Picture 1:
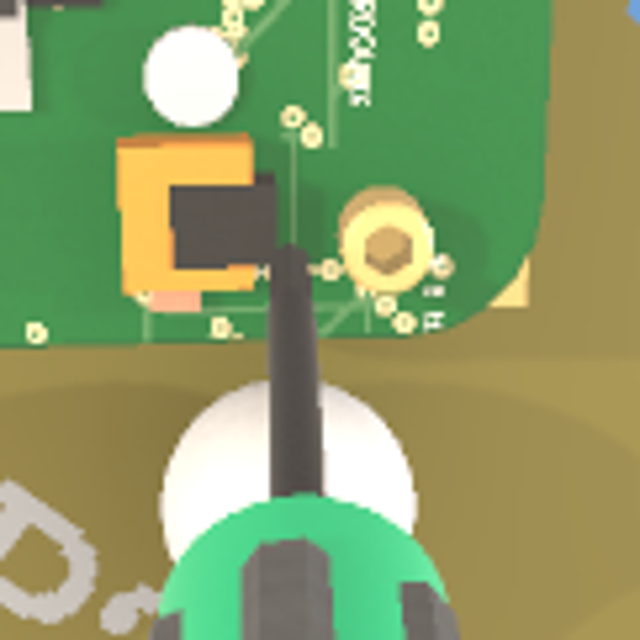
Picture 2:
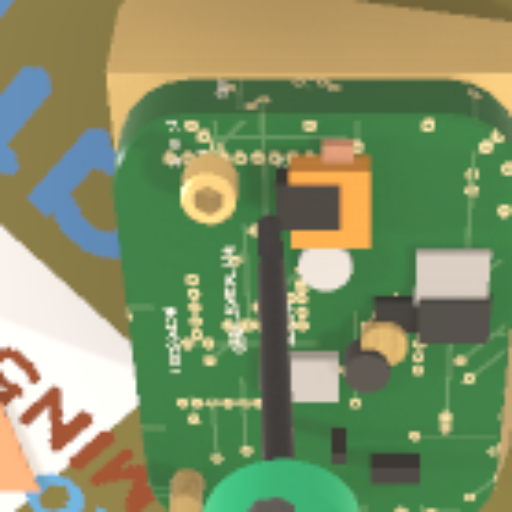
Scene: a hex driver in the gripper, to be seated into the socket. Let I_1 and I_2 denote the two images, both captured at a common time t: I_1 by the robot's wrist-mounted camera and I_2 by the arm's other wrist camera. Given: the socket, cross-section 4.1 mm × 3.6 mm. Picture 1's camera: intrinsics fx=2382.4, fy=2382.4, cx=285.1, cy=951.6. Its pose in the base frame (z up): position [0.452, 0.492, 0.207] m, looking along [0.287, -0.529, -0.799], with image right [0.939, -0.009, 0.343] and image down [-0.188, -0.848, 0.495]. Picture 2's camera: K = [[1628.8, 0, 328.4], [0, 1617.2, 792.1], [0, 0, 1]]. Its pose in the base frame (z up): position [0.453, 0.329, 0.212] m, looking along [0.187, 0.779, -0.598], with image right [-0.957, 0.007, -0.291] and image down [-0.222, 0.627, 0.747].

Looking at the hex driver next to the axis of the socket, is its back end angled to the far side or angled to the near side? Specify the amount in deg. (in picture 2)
3° to the near side
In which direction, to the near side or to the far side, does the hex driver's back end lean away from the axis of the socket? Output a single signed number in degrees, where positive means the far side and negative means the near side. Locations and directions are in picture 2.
-3
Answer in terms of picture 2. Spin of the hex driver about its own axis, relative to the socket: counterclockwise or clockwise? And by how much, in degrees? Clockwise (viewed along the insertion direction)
Can't tell exactly from this view: somewhere between 22° clockwise and 6° counterclockwise. A closer look or another angle would help.
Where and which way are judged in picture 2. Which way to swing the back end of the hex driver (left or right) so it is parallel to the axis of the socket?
Left
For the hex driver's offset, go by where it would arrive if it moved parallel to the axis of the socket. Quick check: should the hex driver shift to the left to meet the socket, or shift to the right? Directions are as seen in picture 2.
It should shift to the left.
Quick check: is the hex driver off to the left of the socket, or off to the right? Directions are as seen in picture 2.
It's off to the right.
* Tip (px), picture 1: (289, 264)
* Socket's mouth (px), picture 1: (388, 250)
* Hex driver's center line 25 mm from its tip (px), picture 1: (294, 392)
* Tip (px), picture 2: (269, 225)
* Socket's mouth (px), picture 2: (208, 201)
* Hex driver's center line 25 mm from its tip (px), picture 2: (274, 336)
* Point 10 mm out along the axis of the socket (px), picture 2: (203, 245)
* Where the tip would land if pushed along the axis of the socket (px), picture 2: (271, 204)
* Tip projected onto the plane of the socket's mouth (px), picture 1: (285, 246)
